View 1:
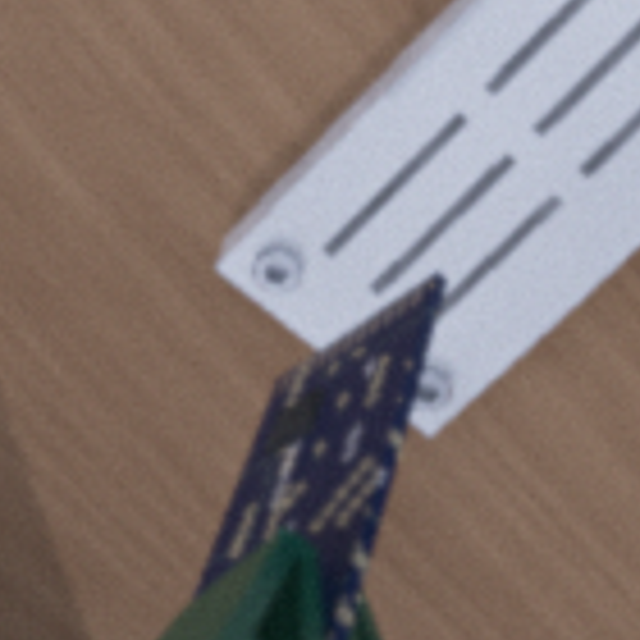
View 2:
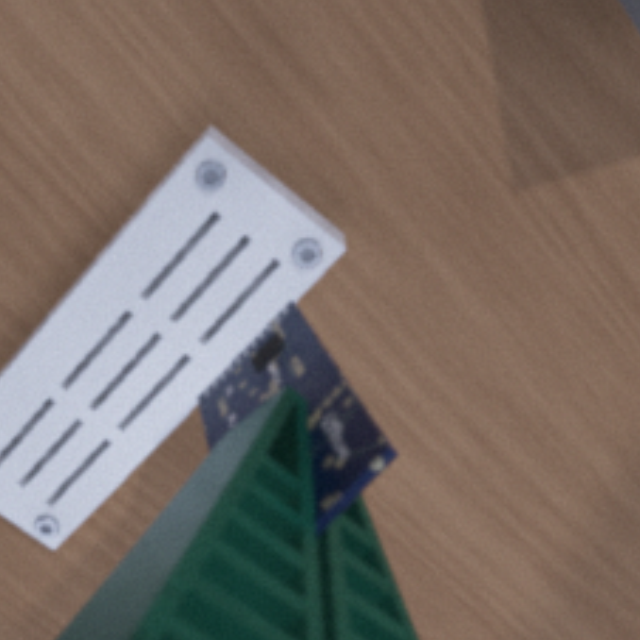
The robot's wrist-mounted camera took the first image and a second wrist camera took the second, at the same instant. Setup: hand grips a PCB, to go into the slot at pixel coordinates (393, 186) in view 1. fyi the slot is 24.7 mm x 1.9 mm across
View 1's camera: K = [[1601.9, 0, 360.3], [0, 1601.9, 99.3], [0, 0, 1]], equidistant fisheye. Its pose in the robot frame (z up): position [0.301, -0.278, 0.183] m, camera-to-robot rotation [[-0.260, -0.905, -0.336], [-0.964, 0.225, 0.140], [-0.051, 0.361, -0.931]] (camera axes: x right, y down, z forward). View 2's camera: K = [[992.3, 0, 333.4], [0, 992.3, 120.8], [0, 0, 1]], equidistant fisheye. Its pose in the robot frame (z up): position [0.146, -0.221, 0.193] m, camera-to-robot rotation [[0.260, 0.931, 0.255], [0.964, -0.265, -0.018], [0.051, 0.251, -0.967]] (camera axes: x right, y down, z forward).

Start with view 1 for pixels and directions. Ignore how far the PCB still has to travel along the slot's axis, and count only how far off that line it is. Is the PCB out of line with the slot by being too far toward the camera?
No

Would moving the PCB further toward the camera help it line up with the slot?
Yes

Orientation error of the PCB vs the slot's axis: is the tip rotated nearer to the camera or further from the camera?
Nearer

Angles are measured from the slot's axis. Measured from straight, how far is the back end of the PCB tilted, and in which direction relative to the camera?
11°, away from the camera

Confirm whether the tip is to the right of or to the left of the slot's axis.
Left

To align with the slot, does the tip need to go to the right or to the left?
Right

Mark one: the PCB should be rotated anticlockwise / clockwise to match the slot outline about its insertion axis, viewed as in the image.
anticlockwise
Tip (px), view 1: (359, 330)
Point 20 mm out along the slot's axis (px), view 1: (387, 262)
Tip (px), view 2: (246, 351)
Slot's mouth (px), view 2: (238, 302)
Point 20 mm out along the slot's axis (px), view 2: (234, 347)
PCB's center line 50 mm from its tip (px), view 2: (294, 467)
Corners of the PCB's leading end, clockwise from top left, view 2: (290, 299), (297, 305), (203, 402), (196, 397)
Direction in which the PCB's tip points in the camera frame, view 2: [-0.21, -0.08, 0.98]
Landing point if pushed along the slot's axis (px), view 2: (250, 286)
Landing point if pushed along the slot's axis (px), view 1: (372, 214)
